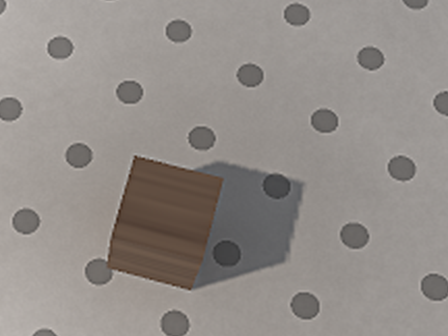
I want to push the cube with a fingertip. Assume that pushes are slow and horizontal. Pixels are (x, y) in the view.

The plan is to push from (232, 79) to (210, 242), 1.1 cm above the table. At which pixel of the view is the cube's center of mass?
(163, 224)

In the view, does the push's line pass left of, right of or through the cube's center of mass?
Right of it

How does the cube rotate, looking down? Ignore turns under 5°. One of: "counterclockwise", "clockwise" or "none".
clockwise
